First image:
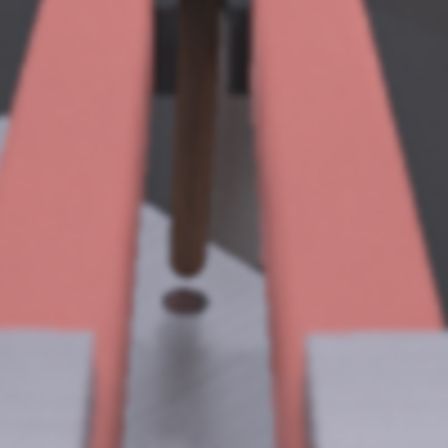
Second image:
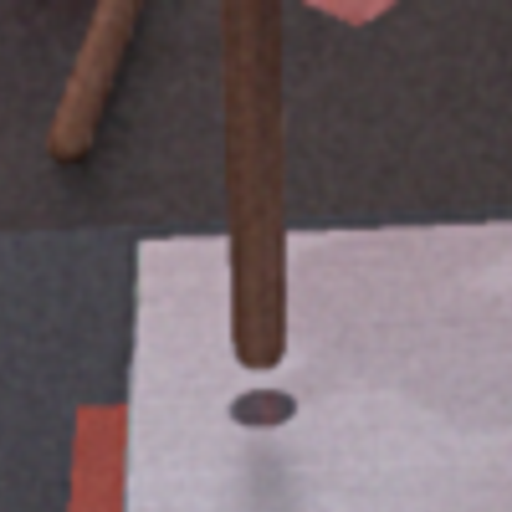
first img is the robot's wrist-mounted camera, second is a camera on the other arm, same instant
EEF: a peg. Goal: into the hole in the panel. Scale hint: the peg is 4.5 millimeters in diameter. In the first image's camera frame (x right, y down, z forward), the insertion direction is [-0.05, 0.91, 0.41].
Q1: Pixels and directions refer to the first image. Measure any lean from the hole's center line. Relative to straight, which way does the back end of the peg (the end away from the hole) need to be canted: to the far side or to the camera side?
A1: Far side
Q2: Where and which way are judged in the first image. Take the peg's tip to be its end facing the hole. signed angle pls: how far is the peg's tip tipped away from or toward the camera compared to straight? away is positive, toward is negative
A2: +2°
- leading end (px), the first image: (186, 275)
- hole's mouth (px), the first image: (185, 301)
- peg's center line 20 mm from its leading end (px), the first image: (194, 128)
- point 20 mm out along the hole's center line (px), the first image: (192, 155)
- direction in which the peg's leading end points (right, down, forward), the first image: [-0.05, 0.90, 0.44]
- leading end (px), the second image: (260, 367)
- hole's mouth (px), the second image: (262, 408)
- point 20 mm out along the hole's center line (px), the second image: (250, 187)
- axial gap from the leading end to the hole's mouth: 3.8 mm
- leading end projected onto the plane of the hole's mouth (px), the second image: (262, 408)
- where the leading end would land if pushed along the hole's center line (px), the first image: (185, 301)
